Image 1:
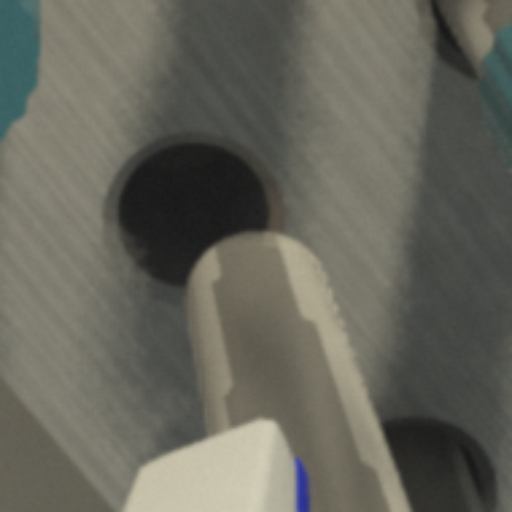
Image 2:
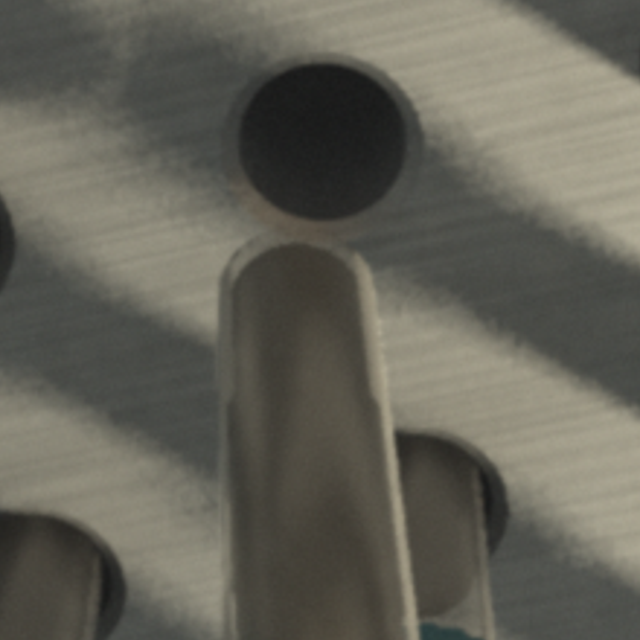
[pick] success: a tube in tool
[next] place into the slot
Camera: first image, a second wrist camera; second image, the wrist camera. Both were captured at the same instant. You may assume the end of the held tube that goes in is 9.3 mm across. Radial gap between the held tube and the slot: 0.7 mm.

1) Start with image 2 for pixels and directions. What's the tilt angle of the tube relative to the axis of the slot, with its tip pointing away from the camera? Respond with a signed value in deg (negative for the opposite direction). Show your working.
Tip at (295, 292)
30 mm back along its center line: (314, 559)
If it were straight, that would be at (286, 548)
The difference has a component of 11.2 px farther from the camera
At about 17.55 px/mm, that's 11.2 / 17.55 = 0.6 mm
Its back end leans asin(0.6 / 30) = 1° that way, so its tip points closer to the camera
=> -1
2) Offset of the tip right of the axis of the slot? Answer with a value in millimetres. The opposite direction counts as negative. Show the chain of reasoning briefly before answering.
Tip at (295, 292), slot at (322, 149)
Gap along the axis ≈ 15.2 mm
Pushed straight in, it lands at (298, 191)
Its miss has a component of 22.7 px left
Scale that way ≈ 15.9 px/mm
Offset = 22.7 / 15.9 = 1.4 mm
=> -1.4
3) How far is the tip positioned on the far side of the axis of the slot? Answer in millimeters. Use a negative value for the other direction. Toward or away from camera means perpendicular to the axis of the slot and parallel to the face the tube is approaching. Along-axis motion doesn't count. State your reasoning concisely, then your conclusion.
Image 2: tip at (295, 292), slot at (322, 149)
Image 1: tip at (256, 296), slot at (194, 220)
Let g be the gap along the axis, d the offset away from image 2's camera, and s the offset to the right in image 2
s ≈ -1.4 mm
In image 2 it looks 8.3 mm out along the axis: 0.37 g + 0.93 d + 0.01 s = 8.3
In image 1 it looks 5.5 mm out along the axis: 0.31 g - 0.21 d - 0.93 s = 5.5
Solving: g = 15.4 mm, d = 2.8 mm
=> 2.8
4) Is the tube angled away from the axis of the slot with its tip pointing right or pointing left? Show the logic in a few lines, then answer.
Tip at (295, 292)
30 mm back along its center line: (314, 559)
If it were straight, that would be at (286, 548)
The difference has a component of 28.2 px right
At about 20.27 px/mm, that's 28.2 / 20.27 = 1.4 mm
Its back end leans asin(1.4 / 30) = 3° that way, so its tip points left
=> Left
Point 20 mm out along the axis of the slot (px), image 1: (210, 319)
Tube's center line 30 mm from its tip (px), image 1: (299, 457)
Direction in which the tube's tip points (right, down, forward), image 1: [-0.09, -0.33, 0.94]
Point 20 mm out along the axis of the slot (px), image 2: (320, 282)
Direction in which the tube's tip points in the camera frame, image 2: [-0.05, -0.52, 0.85]
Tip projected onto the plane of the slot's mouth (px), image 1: (240, 223)
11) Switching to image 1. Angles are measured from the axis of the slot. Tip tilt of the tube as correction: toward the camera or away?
As correction, the tip should be tilted 3° toward the camera.
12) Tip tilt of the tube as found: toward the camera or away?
As found, the tip is tilted 3° away from the camera.
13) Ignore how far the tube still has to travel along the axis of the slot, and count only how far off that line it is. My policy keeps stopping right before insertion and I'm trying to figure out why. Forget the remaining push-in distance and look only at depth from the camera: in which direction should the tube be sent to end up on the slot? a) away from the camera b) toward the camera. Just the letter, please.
b
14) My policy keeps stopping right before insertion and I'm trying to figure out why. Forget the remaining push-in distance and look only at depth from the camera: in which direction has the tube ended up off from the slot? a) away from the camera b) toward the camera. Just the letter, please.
a
